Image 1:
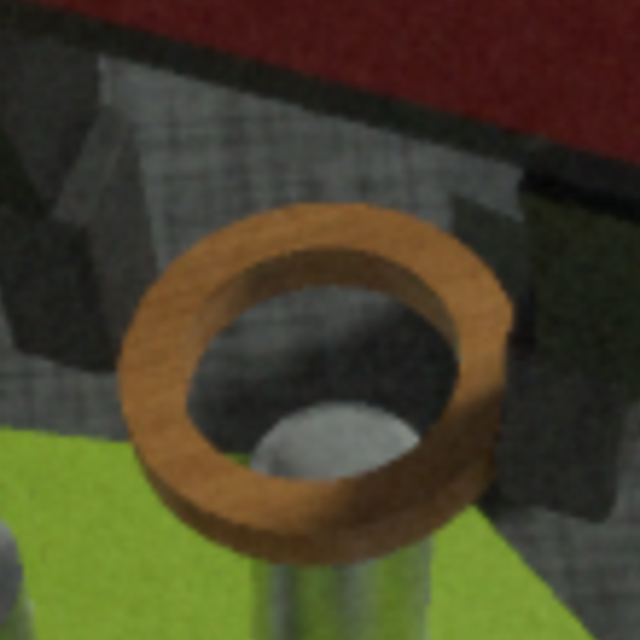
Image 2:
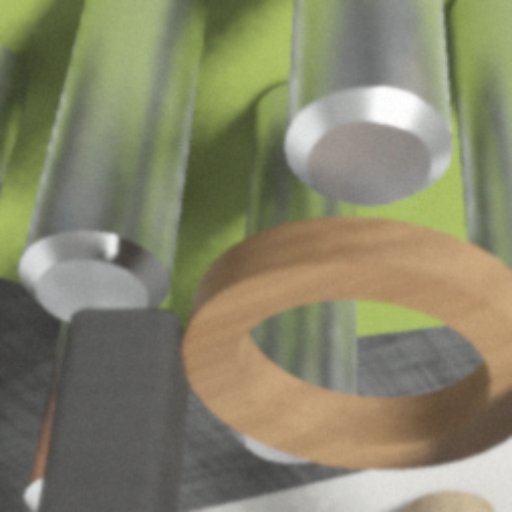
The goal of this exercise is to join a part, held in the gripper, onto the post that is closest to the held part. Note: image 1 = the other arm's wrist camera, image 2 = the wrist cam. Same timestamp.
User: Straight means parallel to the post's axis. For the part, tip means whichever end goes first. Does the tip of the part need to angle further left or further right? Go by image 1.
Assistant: Further left
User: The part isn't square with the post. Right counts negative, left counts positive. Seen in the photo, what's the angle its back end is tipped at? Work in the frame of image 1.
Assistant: 5°
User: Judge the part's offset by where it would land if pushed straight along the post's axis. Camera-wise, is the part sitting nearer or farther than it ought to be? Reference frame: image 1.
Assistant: nearer
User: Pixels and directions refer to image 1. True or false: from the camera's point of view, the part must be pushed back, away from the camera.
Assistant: True
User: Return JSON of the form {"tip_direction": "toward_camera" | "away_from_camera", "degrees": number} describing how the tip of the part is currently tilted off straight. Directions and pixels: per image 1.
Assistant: {"tip_direction": "toward_camera", "degrees": 2}
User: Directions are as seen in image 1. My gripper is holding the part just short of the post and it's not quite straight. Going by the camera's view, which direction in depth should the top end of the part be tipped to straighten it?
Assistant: Toward the camera
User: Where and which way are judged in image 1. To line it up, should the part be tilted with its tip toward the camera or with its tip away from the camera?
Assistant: Tilt it 2° with its tip away from the camera.
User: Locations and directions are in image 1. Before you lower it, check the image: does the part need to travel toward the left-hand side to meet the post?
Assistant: No
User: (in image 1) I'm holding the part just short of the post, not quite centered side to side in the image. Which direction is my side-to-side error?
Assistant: Leftward.
